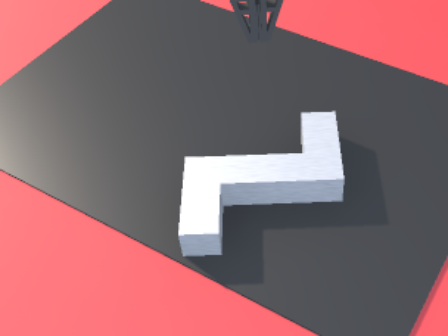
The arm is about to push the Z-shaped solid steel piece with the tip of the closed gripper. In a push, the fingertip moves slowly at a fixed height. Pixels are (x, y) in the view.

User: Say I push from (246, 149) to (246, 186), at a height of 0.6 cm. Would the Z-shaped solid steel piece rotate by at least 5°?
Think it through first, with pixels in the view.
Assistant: In the view, it goes mostly down.
The center of mass is at (263, 179). Projected to the push's height, it's at (264, 183).
The push's line passes left of the center of mass.
Pushing down, left of the center of mass, turns it counterclockwise.
Answer: Yes
